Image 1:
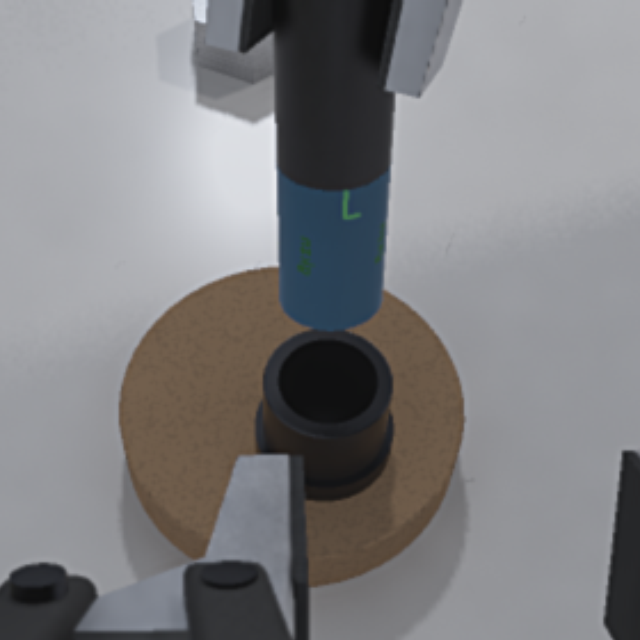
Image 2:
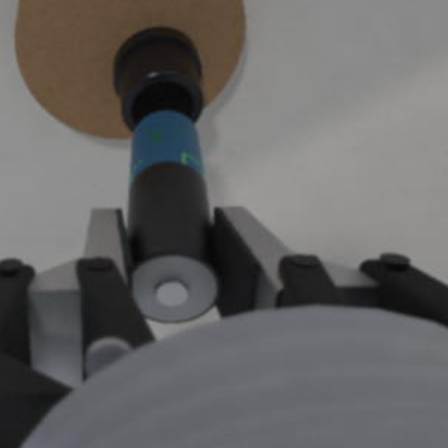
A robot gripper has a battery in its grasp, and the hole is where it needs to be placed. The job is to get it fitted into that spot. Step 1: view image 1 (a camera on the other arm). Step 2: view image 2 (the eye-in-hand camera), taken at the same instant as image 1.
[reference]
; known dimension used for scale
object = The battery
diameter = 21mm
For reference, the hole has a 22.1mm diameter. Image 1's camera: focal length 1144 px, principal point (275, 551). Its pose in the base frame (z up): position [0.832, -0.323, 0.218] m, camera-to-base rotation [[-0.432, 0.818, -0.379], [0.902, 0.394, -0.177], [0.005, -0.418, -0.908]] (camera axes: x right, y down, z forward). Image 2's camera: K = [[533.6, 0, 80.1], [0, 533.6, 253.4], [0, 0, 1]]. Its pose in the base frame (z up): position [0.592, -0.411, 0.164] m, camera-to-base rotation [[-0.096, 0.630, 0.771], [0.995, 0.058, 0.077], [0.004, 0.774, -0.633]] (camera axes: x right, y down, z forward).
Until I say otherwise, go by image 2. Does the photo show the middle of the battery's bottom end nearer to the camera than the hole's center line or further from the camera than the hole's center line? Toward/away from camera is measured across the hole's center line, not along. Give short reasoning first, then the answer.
Image 2: tip at (164, 141), hole at (162, 109)
Image 1: tip at (330, 297), hole at (328, 380)
Let g be the gap along the axis, d the offset away from image 2's camera, and s the offset to the right in image 2
s ≈ -0.9 mm
In image 2 it looks 10.0 mm out along the axis: 0.59 g + 0.8 d = 10.0
In image 1 it looks 16.6 mm out along the axis: 0.55 g - 0.84 d - 0.01 s = 16.6
Solving: g = 23.2 mm, d = -4.6 mm
Answer: Nearer

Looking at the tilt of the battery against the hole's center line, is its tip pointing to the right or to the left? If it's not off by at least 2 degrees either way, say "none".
Right

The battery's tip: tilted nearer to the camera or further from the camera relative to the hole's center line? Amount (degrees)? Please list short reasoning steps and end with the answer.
Tip at (164, 141)
50 mm back along its center line: (169, 235)
If it were straight, that would be at (185, 266)
The difference has a component of 28.8 px nearer to the camera
At about 2.5 px/mm, that's 28.8 / 2.5 = 11.5 mm
Its tail end leans asin(11.5 / 50) = 13° that way, so its tip points further from the camera
Answer: 13 degrees further
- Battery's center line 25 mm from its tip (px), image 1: (332, 191)
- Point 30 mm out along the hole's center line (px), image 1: (335, 296)
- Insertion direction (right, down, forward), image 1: [0.00, 0.42, 0.91]
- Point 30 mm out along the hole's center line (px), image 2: (171, 166)
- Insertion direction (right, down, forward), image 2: [0.00, -0.77, 0.63]
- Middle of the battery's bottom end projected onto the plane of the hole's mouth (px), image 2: (157, 98)
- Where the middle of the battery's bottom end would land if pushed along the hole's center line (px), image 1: (325, 362)

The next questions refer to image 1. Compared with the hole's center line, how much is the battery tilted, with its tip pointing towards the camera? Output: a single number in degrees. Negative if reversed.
13
